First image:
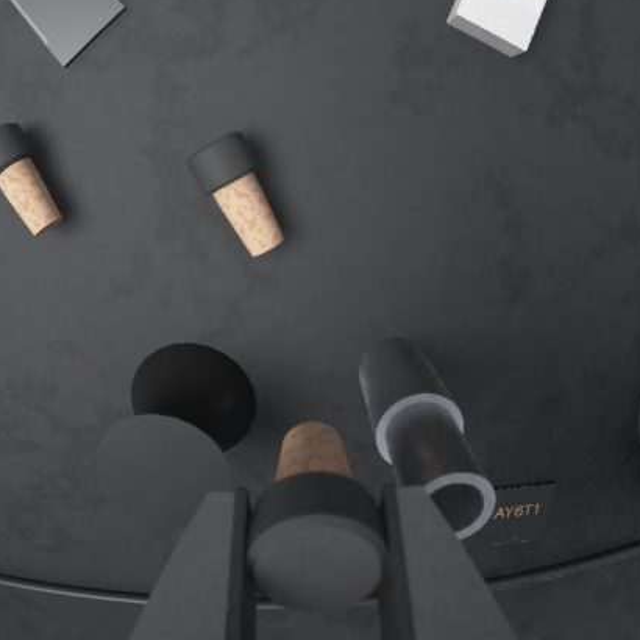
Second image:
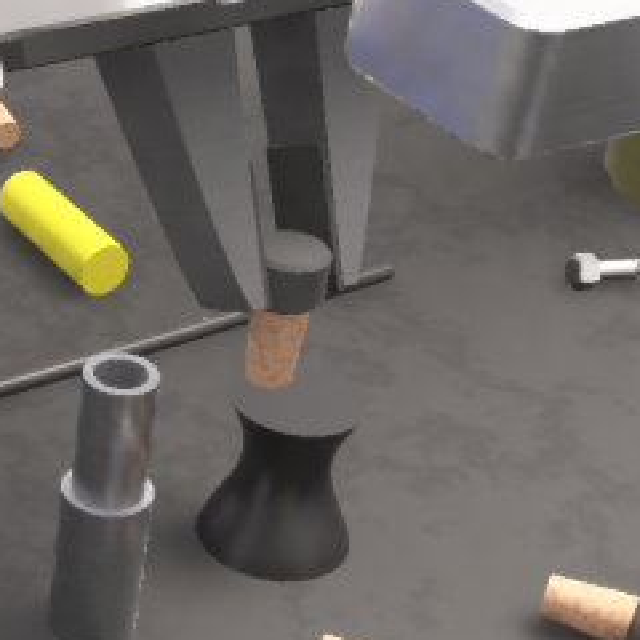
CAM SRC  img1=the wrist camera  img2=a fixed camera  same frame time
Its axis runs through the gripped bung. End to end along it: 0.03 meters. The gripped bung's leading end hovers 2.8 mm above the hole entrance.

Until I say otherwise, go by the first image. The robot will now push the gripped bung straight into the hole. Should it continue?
No. Shift the gripped bung 19.7 mm right and 22.2 mm farther from the camera. Then push it straight in.
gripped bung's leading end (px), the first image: (312, 447)
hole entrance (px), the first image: (452, 509)
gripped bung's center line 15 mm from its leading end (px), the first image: (314, 501)
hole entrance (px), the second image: (121, 373)
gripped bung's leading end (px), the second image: (268, 375)
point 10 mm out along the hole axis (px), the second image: (126, 332)
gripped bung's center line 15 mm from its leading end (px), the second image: (279, 312)
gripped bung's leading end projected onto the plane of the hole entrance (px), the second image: (266, 386)
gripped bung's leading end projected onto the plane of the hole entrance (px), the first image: (312, 438)
